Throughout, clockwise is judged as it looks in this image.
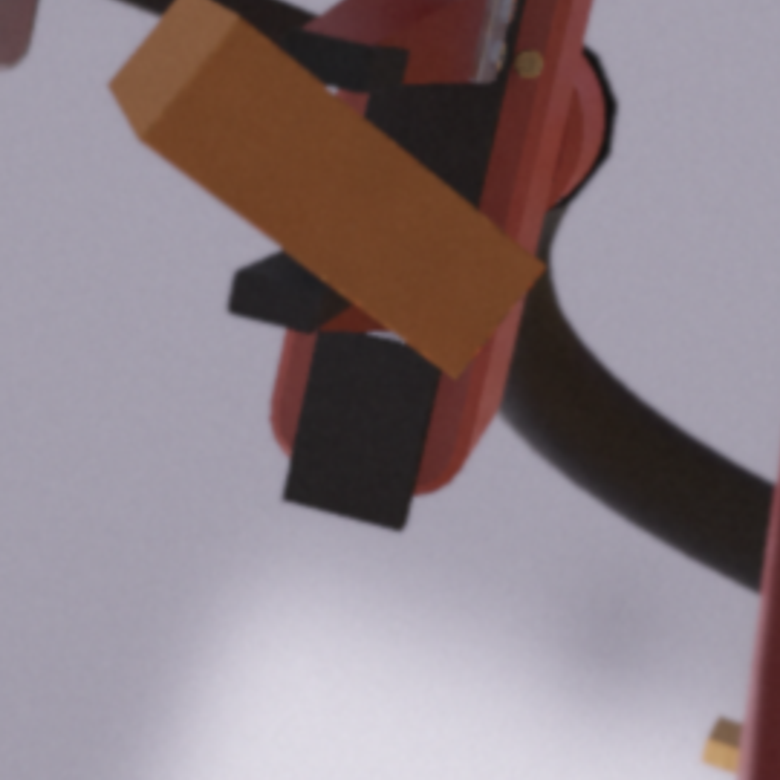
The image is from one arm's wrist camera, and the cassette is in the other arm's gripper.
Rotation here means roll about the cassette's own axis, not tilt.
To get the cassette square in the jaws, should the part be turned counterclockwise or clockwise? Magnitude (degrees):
27° counterclockwise
